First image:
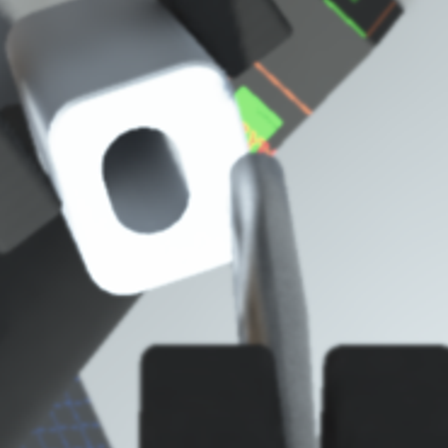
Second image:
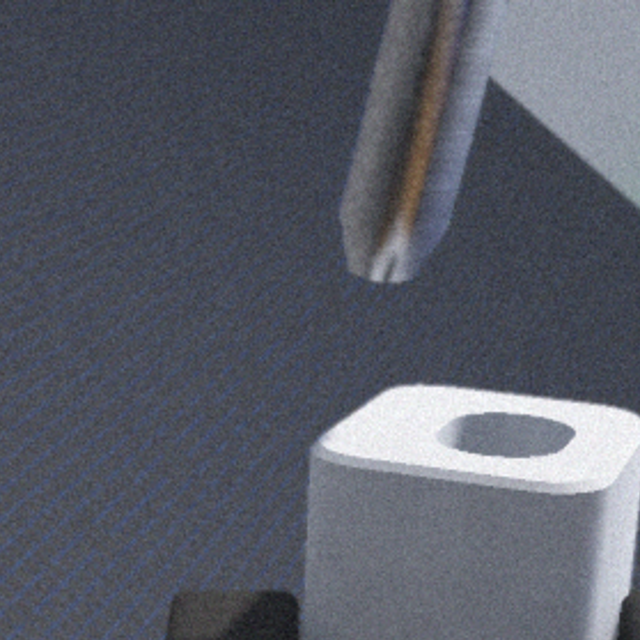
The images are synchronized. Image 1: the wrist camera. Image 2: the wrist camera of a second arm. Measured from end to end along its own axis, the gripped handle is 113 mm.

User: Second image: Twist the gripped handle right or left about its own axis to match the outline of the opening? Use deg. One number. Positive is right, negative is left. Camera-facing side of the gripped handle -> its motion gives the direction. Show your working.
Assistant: Across its leading end, its midline runs from (360, 265) to (400, 281)
Matched to the opening, that would run from (357, 265) to (403, 280)
So it's rolled about 15° left
=> 15

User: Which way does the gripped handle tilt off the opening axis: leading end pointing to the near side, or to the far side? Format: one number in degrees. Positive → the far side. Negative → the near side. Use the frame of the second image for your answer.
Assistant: 3

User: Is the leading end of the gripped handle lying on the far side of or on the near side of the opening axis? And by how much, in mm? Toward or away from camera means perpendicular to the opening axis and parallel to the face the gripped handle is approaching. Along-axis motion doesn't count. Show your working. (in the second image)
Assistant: The second image: leading end at (380, 273), opening at (506, 434)
The first image: leading end at (253, 180), opening at (146, 181)
Let g be the gap along the axis, d the offset away from the second image's camera, and s the offset to the right in the second image
s ≈ -10.1 mm
In the second image it looks 11.0 mm out along the axis: 0.97 g + 0.25 d + 0.01 s = 11.0
In the first image it looks 6.0 mm out along the axis: 0.37 g + 0.93 d + 0.01 s = 6.0
Solving: g = 10.9 mm, d = 2.2 mm
=> 2.2 mm to the far side

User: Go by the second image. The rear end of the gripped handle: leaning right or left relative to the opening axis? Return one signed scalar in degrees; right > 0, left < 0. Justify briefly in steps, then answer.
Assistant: Leading end at (380, 273)
10 mm back along its center line: (415, 136)
If it were straight, that would be at (387, 131)
The difference has a component of 27.8 px right
At about 14.08 px/mm, that's 27.8 / 14.08 = 2.0 mm
Its rear end leans asin(2.0 / 10) = 12° that way, so its leading end points left
=> 12

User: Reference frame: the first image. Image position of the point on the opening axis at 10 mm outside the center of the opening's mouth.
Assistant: (163, 210)

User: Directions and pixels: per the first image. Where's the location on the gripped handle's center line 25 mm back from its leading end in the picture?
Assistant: (266, 277)

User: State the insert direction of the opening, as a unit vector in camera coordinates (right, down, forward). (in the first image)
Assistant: [-0.19, -0.40, 0.90]

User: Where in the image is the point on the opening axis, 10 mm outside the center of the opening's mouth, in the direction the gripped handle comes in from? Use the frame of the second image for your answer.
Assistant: (517, 298)

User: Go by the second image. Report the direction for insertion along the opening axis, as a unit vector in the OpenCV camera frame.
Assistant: [-0.04, 0.93, 0.36]

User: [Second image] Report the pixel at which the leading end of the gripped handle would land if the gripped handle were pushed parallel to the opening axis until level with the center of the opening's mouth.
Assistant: (372, 418)

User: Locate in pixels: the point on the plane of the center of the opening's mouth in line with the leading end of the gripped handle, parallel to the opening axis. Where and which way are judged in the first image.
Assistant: (230, 149)
